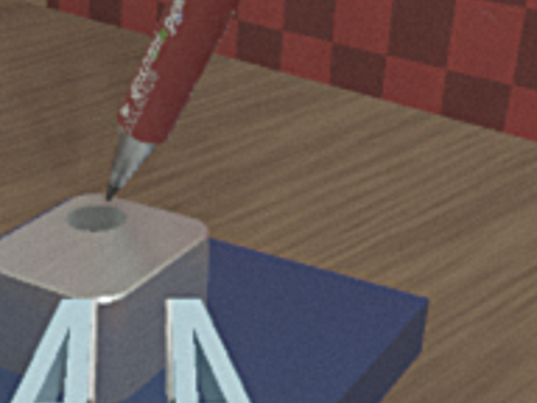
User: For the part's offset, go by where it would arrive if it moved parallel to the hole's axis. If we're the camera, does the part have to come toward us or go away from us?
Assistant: toward us
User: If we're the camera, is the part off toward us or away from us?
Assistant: away from us
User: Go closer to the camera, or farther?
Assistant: Closer.
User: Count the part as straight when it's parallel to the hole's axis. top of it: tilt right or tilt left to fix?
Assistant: left
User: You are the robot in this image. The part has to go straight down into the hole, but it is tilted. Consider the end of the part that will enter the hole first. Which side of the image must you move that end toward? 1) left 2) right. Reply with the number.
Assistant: 2
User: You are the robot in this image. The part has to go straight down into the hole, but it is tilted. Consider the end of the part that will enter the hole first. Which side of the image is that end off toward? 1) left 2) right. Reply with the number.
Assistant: 1
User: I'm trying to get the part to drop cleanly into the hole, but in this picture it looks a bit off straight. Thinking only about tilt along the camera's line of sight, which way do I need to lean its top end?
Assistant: Away from the camera
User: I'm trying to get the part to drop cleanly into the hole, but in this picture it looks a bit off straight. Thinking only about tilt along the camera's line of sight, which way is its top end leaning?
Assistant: Toward the camera
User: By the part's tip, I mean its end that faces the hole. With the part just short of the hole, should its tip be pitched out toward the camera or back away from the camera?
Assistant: Out toward the camera
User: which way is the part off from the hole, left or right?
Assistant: right
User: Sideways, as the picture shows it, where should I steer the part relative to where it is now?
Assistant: Further left
